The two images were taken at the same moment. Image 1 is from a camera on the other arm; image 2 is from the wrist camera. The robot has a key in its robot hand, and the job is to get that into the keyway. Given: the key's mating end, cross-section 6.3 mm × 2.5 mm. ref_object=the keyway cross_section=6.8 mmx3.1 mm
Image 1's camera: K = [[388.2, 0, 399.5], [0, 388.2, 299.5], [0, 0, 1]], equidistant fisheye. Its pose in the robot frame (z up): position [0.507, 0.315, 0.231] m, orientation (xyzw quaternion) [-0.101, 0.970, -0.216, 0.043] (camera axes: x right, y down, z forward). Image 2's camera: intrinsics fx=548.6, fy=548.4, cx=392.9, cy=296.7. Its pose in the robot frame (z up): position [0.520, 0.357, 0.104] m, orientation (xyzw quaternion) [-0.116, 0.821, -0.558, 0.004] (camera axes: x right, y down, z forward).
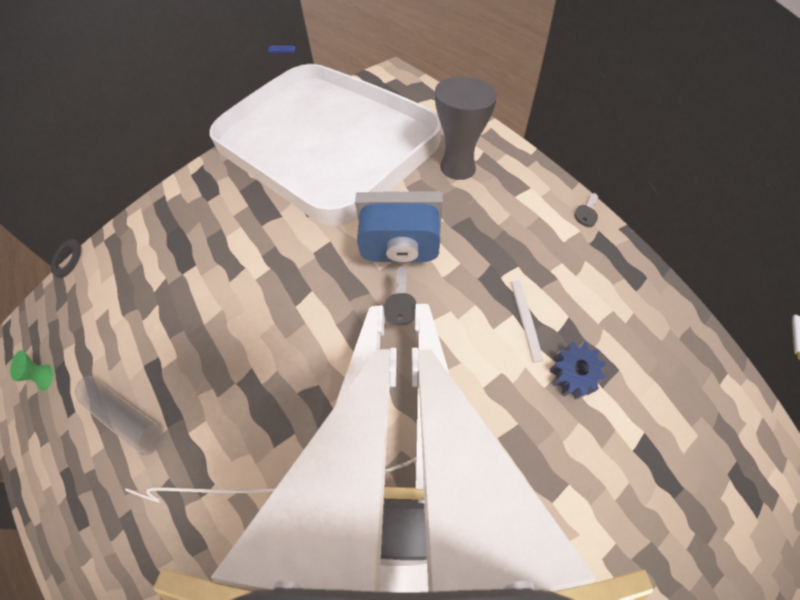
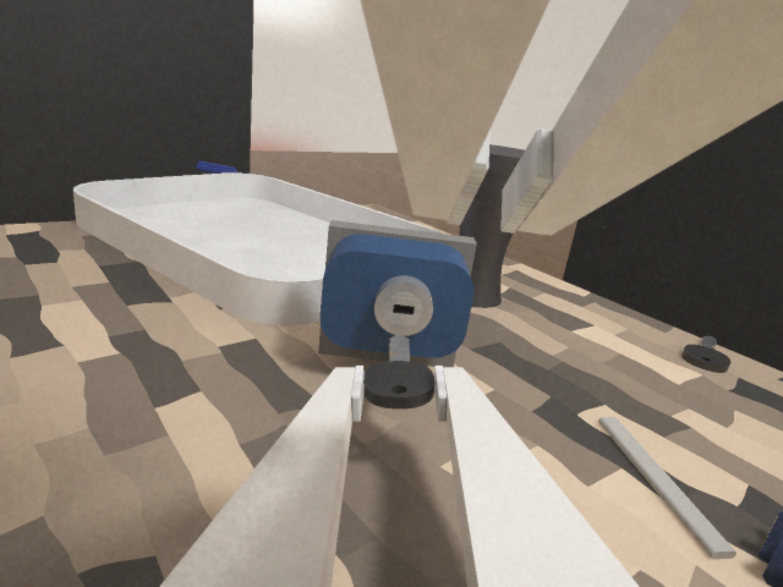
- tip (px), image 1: [401, 267]
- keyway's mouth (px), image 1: [402, 253]
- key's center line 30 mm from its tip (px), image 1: [400, 312]
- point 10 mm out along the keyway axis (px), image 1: [401, 268]
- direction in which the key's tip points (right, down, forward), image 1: [0.03, -0.90, 0.43]
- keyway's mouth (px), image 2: [403, 309]
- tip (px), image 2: [399, 338]
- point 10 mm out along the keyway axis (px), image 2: [403, 322]
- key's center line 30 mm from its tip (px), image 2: [399, 387]
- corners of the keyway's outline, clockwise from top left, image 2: [393, 304], [414, 306], [413, 315], [392, 312]
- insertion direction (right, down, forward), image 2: [0.01, -0.38, 0.93]
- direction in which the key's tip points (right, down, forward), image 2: [0.01, -0.38, 0.93]
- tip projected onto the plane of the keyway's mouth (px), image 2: [399, 331]
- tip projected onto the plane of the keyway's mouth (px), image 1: [401, 260]
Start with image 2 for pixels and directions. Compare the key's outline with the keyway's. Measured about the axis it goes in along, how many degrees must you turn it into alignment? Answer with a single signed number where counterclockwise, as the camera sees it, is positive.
-7 degrees
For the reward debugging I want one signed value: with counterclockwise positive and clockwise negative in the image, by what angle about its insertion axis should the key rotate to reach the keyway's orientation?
-7°
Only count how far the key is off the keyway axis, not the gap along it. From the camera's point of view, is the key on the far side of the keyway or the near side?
The far side
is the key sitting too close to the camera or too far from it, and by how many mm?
too far from the camera, 8.0 mm
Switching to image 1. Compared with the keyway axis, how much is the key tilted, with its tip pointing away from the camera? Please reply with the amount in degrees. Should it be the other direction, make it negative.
0
